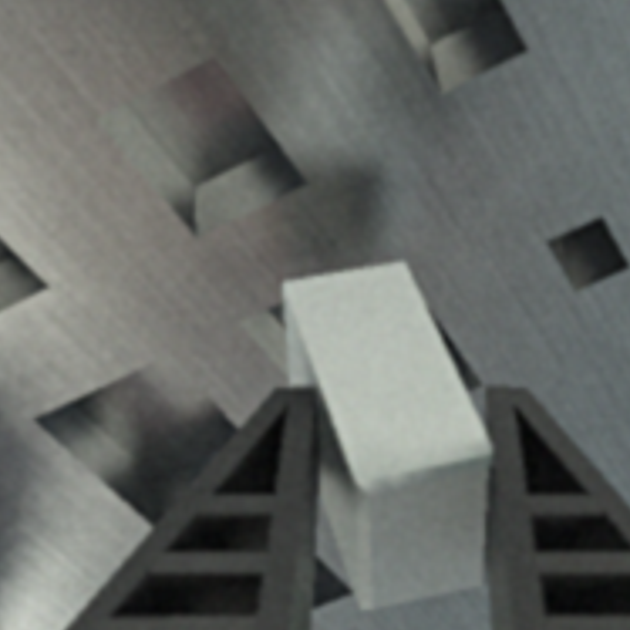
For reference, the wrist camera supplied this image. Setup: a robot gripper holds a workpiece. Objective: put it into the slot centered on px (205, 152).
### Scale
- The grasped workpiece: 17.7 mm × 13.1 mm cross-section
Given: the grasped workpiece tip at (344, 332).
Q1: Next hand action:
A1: Tilt the workpiece's back end 8.9° left and 5.1° farther from the camera, pivoting on its leading end. Turn it 27.8° counterclockwise, as seen from its back end. Shift the workpiece 13 mm left and 18 mm closer to the camera. Then guide it straight in.
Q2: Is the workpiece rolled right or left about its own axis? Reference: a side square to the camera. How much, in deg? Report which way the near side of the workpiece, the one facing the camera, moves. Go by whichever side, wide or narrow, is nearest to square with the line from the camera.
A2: Right, 15.1°
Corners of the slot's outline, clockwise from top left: (95, 119), (214, 56), (308, 183), (196, 238)
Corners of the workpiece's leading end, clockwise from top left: (290, 282), (393, 265), (394, 377), (298, 395)
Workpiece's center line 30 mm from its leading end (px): (421, 524)
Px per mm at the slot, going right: 9.7
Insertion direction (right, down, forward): [-0.13, -0.74, 0.67]
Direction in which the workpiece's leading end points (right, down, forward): [-0.28, -0.65, 0.71]
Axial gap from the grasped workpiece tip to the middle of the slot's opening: 10 mm
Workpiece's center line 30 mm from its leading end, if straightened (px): (374, 550)
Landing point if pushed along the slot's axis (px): (336, 273)
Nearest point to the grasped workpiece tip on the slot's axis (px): (208, 211)
